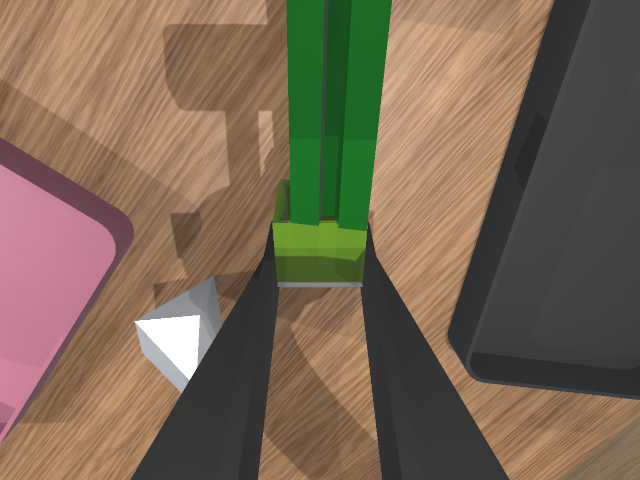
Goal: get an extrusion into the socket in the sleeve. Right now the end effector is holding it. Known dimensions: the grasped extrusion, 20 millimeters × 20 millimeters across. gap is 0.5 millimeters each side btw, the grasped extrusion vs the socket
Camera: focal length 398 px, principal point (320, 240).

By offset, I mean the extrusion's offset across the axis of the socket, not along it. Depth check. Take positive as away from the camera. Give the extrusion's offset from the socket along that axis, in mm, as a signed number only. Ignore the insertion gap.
-5.8
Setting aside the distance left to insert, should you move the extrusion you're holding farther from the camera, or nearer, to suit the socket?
Farther
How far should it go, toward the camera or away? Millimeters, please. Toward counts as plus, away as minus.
-5.8 mm
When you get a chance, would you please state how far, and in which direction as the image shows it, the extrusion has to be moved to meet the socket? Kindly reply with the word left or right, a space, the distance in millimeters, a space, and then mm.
left 3.9 mm
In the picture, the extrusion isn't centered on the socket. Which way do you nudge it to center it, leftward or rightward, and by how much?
Leftward, 3.9 mm
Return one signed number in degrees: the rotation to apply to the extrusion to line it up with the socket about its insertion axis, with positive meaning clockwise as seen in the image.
-9
